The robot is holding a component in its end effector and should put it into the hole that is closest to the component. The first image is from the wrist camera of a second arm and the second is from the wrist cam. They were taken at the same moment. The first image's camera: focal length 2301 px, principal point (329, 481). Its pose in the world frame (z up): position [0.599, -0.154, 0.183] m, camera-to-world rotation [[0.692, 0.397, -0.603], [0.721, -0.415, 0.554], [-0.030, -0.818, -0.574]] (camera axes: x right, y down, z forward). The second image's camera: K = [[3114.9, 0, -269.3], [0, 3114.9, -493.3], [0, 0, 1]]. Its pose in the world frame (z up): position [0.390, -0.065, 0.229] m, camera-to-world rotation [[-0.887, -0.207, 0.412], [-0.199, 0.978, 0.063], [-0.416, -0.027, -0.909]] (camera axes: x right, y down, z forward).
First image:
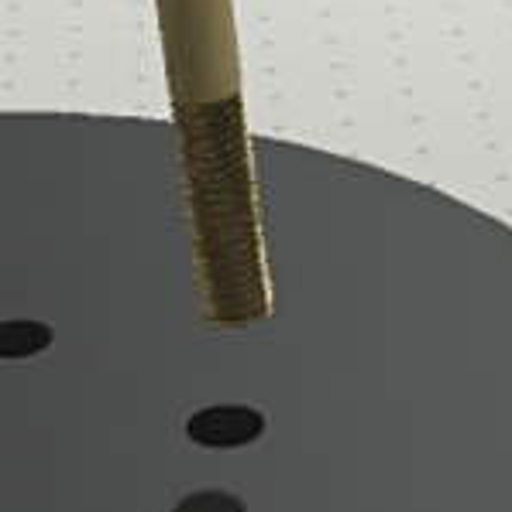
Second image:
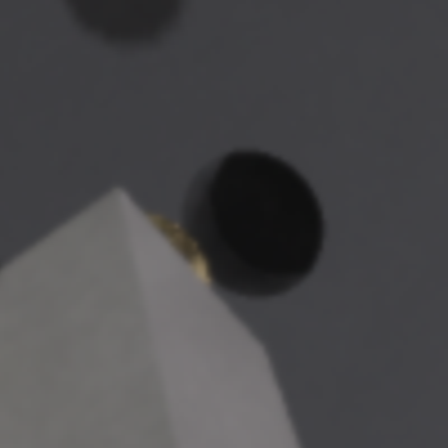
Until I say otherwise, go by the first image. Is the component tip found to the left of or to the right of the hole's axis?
Right
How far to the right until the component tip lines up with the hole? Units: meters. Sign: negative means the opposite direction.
-0.0021
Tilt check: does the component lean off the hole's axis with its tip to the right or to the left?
Right
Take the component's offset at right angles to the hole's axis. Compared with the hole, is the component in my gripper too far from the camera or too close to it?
It's too close to the camera.
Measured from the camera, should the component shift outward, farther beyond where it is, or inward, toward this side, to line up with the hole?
Outward
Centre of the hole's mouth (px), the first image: (225, 425)
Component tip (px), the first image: (236, 311)
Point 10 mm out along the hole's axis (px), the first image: (220, 351)
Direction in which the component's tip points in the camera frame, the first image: [0.10, 0.82, 0.56]
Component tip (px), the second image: (143, 278)
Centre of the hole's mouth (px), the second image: (252, 223)
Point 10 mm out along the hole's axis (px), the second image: (207, 254)
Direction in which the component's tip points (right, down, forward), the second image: [0.36, 0.05, 0.93]
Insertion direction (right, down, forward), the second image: [0.42, 0.03, 0.91]
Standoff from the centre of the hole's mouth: 0.0156 m
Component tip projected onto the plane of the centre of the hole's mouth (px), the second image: (217, 228)
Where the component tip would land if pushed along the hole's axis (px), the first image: (244, 429)
